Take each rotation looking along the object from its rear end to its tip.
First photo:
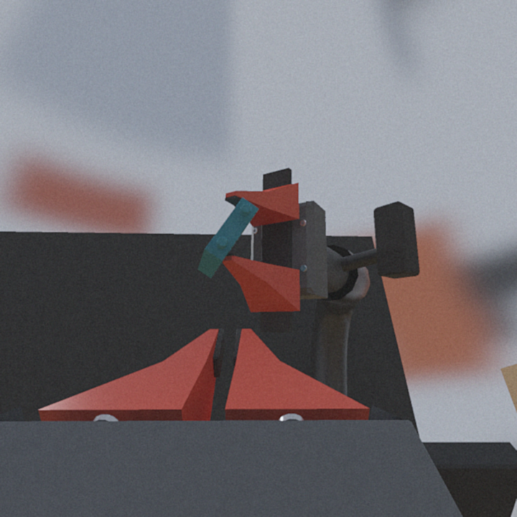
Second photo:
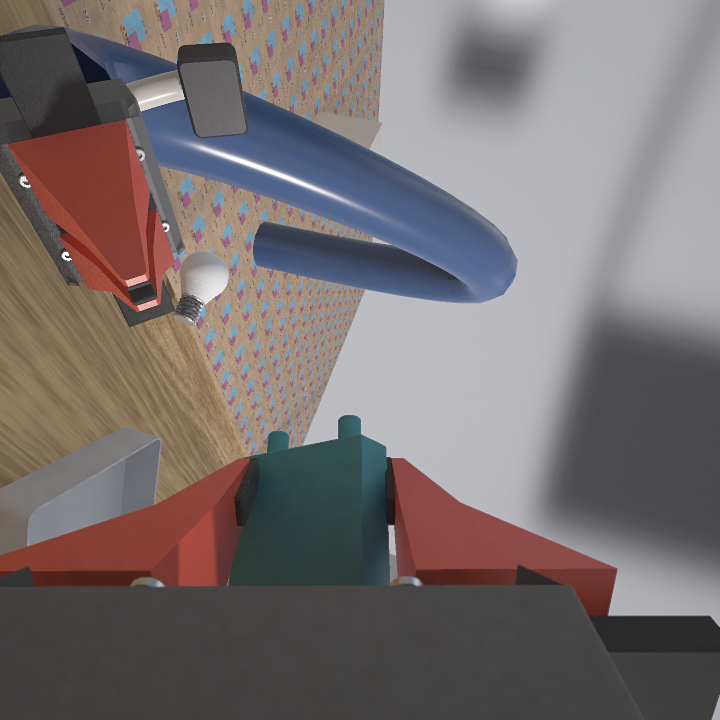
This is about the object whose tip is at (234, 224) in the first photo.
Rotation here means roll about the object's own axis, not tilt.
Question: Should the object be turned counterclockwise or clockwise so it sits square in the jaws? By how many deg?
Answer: 32° clockwise
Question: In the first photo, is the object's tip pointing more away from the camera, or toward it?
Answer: toward
